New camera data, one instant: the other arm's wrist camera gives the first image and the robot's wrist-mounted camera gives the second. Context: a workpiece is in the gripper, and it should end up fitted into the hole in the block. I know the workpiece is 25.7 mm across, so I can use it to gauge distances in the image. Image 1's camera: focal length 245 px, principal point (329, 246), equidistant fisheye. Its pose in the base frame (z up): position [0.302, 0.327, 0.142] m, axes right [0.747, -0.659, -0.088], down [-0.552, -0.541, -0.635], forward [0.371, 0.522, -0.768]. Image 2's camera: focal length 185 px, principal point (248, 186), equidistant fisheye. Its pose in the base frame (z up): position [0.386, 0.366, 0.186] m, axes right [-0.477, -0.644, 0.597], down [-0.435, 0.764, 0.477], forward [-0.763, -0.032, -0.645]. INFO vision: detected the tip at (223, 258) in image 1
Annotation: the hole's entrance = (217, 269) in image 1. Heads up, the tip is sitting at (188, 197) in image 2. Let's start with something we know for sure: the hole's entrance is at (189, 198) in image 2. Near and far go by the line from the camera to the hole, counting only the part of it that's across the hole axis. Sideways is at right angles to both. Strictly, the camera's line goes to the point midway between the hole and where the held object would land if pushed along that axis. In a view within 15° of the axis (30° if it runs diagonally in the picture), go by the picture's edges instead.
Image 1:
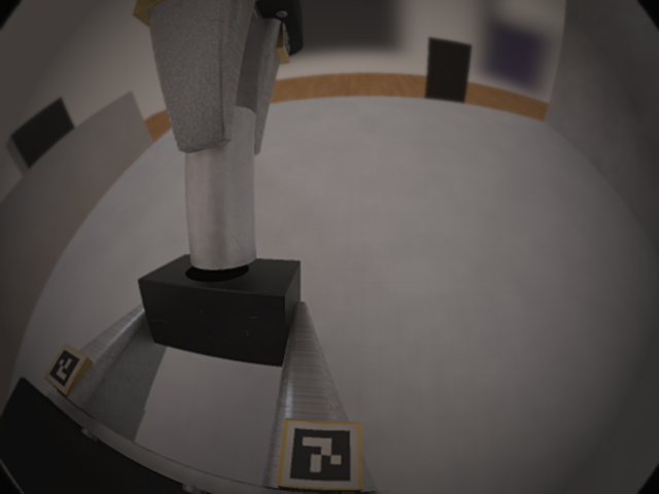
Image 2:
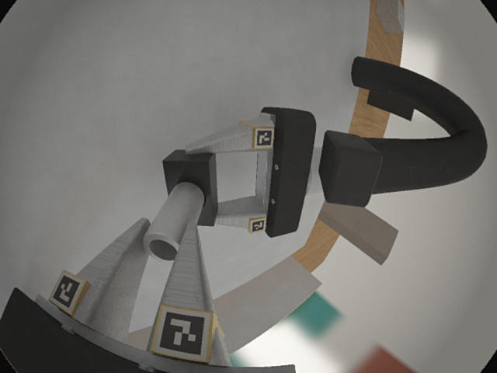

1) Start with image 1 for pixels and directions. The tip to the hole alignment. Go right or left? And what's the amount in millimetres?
3.1 mm left
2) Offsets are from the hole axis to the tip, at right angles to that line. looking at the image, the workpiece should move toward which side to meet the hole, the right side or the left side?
the left side
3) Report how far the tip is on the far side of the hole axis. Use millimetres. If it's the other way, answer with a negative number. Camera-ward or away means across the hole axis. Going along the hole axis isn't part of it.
-1.9
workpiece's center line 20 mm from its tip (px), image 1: (220, 205)
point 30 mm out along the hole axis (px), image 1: (212, 192)
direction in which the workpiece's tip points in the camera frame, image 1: [-0.02, 0.97, 0.24]
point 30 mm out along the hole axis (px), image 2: (178, 221)
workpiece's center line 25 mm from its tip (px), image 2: (178, 217)
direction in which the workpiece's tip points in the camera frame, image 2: [-0.01, -0.48, 0.88]
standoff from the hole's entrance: 5.0 mm
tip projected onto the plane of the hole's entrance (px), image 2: (189, 194)
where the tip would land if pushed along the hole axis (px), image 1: (224, 270)
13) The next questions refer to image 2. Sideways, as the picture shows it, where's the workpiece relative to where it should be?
Too far left
